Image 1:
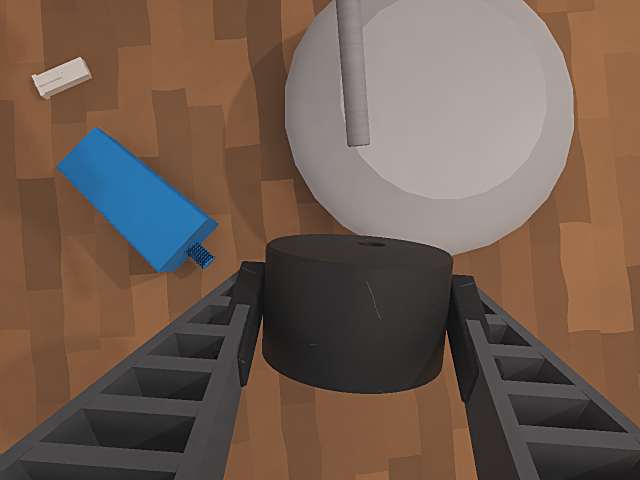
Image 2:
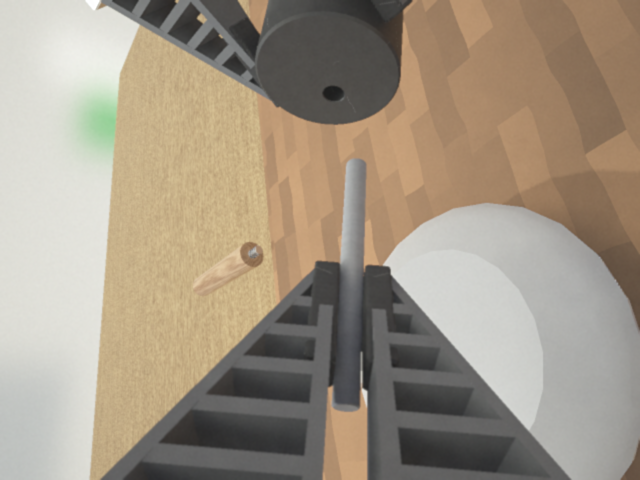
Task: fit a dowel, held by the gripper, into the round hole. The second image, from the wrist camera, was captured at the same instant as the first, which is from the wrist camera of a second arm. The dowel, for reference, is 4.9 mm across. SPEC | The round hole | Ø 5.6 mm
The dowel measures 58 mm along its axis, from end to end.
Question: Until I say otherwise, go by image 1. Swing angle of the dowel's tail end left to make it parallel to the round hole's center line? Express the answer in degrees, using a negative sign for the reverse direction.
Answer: -8

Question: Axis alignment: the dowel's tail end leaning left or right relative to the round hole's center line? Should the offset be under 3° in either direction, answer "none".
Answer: left

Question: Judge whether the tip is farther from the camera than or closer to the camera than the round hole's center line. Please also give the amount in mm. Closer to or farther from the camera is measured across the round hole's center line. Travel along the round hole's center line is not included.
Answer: 7 mm farther

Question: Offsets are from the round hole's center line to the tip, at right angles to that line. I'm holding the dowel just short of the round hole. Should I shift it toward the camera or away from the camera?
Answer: I should shift it toward the camera.

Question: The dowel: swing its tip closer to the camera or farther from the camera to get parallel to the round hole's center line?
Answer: closer

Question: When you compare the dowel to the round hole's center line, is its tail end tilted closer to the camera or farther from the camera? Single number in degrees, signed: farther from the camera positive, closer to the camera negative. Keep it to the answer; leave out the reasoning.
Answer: -6

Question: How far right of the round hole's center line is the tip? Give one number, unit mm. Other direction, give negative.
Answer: -4

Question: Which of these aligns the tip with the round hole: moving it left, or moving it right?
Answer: right

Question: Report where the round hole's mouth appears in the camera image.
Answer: [371, 244]

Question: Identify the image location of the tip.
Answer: [358, 145]

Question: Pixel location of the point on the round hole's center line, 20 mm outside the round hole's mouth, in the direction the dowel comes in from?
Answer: [378, 145]

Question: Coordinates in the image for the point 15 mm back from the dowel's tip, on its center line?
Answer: [353, 72]

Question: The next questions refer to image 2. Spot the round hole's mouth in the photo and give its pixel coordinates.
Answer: [333, 94]

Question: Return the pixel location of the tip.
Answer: [356, 164]

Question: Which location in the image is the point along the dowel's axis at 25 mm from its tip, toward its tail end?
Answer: [352, 249]

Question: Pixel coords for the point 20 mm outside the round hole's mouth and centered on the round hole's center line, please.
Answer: [325, 157]

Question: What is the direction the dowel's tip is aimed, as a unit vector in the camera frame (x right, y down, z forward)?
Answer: [0.08, -0.81, 0.58]

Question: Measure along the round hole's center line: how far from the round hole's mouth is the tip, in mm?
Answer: 20 mm

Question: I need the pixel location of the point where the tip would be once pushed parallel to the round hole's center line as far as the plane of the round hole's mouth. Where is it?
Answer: [362, 101]

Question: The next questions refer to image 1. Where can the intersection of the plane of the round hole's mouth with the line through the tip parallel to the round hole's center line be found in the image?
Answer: [352, 238]
